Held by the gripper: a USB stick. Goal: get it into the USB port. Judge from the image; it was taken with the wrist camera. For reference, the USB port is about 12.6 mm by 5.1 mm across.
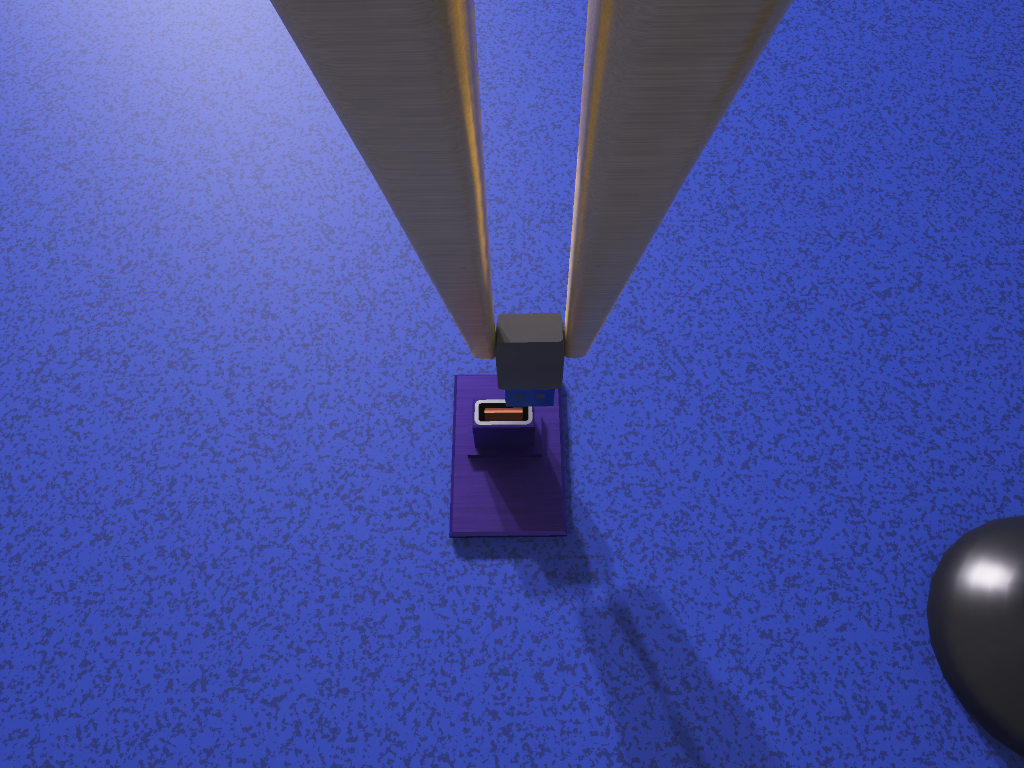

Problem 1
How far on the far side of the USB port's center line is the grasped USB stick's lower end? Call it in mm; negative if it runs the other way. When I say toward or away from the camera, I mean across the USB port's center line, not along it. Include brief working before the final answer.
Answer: Tip at (529, 398), USB port at (503, 412)
Gap along the axis ≈ 4.0 mm
Pushed straight in, it lands at (529, 406)
Its miss has a component of 5.3 px farther from the camera
Scale that way ≈ 3.53 px/mm
Offset = 5.3 / 3.53 = 1.5 mm
Final answer: 1.5
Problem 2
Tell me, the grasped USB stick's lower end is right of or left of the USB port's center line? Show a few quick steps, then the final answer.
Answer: Tip at (529, 398), USB port at (503, 412)
Gap along the axis ≈ 4.0 mm
Pushed straight in, it lands at (529, 406)
Its miss has a component of 26.1 px right
Scale that way ≈ 3.94 px/mm
Offset = 26.1 / 3.94 = 6.6 mm
Final answer: Right
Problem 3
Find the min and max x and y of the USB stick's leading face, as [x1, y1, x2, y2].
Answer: [505, 390, 553, 407]
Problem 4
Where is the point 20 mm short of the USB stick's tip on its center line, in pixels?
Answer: (529, 358)
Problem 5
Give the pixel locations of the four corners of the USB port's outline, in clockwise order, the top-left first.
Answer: (478, 403), (528, 402), (528, 420), (478, 421)
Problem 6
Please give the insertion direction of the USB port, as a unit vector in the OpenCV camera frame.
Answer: [0.01, 0.48, 0.88]
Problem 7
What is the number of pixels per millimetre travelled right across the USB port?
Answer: 3.9
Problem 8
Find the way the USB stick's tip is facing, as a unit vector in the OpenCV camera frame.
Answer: [0.01, 0.48, 0.88]
